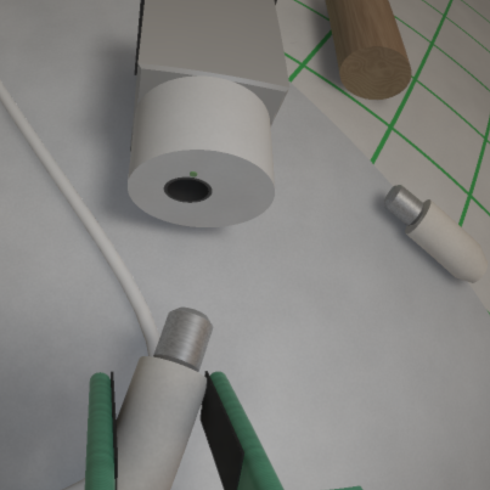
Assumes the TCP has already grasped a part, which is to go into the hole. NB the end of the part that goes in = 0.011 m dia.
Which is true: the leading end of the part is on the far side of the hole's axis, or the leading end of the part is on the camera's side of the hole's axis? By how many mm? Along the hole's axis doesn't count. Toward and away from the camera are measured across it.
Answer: 4.5 mm to the camera's side
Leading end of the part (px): [192, 314]
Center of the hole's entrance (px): [187, 190]
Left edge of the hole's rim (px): [167, 189]
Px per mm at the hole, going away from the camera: 1.9
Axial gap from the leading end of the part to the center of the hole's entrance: 36.2 mm
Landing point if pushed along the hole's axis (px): [198, 182]
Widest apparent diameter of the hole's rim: 42 px
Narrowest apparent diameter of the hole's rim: 22 px
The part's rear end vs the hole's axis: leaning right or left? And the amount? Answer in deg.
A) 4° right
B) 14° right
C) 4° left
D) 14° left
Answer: D
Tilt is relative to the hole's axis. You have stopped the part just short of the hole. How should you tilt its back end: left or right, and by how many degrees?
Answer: Right, 14°
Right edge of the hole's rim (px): [208, 191]
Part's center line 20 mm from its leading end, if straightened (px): [186, 400]
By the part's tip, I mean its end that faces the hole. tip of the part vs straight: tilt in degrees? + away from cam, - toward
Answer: +2°
